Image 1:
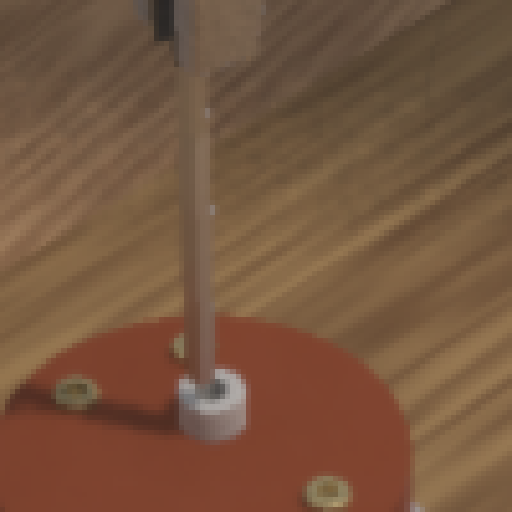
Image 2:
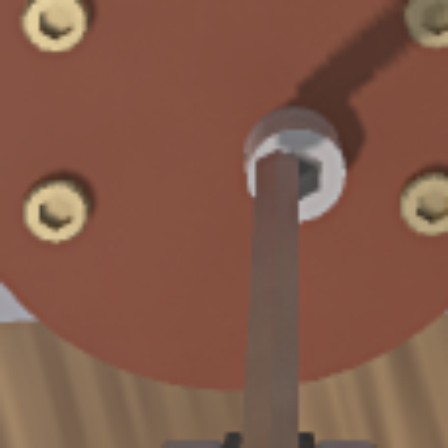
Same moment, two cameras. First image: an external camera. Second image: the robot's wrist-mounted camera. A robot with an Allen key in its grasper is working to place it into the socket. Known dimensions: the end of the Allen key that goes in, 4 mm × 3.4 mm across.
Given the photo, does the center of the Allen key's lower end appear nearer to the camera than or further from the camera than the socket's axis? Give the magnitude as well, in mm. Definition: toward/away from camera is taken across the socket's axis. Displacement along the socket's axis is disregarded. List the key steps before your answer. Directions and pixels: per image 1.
Image 1: tip at (200, 375), socket at (211, 389)
Image 2: tip at (277, 171), socket at (296, 175)
Let g be the gap along the axis, d the offset away from image 1's camera, and s the offset to the right in image 1
s ≈ -1.2 mm
In image 1 it looks 1.7 mm out along the axis: 0.76 g + 0.65 d = 1.7
In image 2 it looks -1.4 mm across the axis (right is positive): 0.79 d - 0.61 s = -1.4
Solving: g = 4.5 mm, d = -2.7 mm
Answer: nearer, 2.7 mm

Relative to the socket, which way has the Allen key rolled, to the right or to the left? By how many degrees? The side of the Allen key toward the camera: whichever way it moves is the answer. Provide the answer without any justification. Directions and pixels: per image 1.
0°

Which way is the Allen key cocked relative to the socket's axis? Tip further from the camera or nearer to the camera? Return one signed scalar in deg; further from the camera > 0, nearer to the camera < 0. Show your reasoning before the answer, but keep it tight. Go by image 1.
If it were straight, the Allen key would be seen about 50° from end-on
It's seen about 46° from end-on
Its rear end leans 50 - 46 = 4° nearer to the camera, so its tip points further from the camera
Answer: +4

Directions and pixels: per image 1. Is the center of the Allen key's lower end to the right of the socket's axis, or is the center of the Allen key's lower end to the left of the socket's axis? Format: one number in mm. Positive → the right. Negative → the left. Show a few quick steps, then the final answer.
Tip at (200, 375), socket at (211, 389)
Gap along the axis ≈ 4.5 mm
Pushed straight in, it lands at (202, 405)
Its miss has a component of 9.8 px to the left
Scale that way ≈ 8.42 px/mm
Offset = 9.8 / 8.42 = 1.2 mm
Answer: -1.2

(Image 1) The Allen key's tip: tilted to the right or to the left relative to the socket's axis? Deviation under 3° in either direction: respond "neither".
neither
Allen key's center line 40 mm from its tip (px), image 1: (192, 113)
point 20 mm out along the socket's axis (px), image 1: (205, 257)
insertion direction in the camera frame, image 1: [-0.02, 0.69, 0.72]
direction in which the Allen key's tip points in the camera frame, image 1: [-0.04, 0.64, 0.77]
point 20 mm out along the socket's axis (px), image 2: (313, 283)
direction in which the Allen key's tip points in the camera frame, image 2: [-0.02, -0.14, 0.99]
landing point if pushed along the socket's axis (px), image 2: (274, 149)

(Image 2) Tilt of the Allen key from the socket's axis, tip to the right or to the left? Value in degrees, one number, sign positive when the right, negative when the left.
+4

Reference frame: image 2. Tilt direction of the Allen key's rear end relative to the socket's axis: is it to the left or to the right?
left

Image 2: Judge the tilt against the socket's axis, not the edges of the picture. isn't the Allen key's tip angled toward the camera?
no

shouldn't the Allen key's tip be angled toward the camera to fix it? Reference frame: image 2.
yes
